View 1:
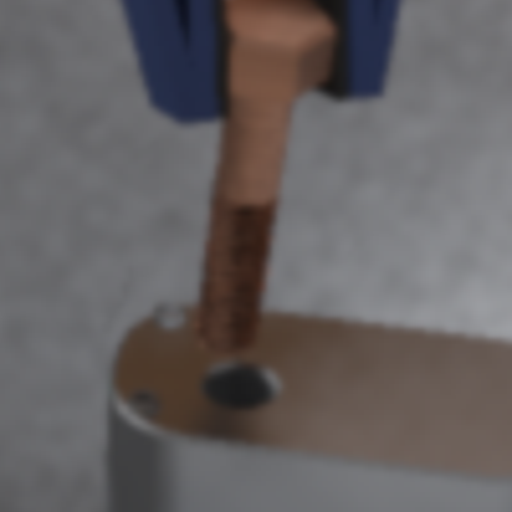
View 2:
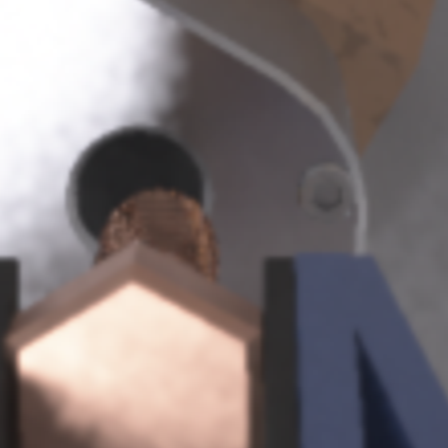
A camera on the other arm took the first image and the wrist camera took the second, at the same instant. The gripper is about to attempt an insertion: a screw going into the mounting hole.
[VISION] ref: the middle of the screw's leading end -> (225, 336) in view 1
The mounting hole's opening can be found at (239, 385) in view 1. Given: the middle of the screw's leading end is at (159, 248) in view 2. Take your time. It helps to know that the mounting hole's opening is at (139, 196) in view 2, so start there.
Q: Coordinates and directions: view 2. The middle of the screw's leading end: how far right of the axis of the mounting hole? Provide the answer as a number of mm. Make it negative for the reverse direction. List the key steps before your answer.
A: Tip at (159, 248), mounting hole at (139, 196)
Gap along the axis ≈ 6.5 mm
Pushed straight in, it lands at (161, 221)
Its miss has a component of 25.3 px right
Scale that way ≈ 14.51 px/mm
Offset = 25.3 / 14.51 = 1.7 mm
Answer: 1.7
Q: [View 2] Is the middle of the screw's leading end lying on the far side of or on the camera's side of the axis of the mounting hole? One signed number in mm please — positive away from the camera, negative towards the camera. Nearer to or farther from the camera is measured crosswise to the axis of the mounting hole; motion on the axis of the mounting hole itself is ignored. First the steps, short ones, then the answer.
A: View 2: tip at (159, 248), mounting hole at (139, 196)
View 1: tip at (225, 336), mounting hole at (239, 385)
Let g be the gap along the axis, d the offset away from view 2's camera, and s the offset to the right in view 2
s ≈ 1.7 mm
In view 2 it looks 3.2 mm out along the axis: 0.27 g + 0.96 d - 0.02 s = 3.2
In view 1 it looks 5.8 mm out along the axis: 0.81 g + 0.54 d - 0.2 s = 5.8
Solving: g = 6.6 mm, d = 1.5 mm
Answer: 1.5
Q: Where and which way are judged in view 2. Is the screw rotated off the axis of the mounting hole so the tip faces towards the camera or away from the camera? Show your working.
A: Tip at (159, 248)
30 mm back along its center line: (144, 342)
If it were straight, that would be at (144, 409)
The difference has a component of 65.3 px towards the camera
At about 17.66 px/mm, that's 65.3 / 17.66 = 3.7 mm
Its back end leans asin(3.7 / 30) = 7° that way, so its tip points away from the camera
Answer: away
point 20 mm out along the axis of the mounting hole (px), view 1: (250, 248)
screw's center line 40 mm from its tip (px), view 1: (264, 64)
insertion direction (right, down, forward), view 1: [-0.05, 0.83, 0.56]
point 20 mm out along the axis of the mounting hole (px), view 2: (127, 286)
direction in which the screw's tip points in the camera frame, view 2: [-0.09, 0.03, 1.00]
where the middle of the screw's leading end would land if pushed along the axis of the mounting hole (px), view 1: (222, 380)
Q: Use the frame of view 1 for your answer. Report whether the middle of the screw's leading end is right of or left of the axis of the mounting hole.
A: left
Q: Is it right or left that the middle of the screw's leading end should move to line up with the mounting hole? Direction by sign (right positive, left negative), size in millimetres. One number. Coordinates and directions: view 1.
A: 2.2
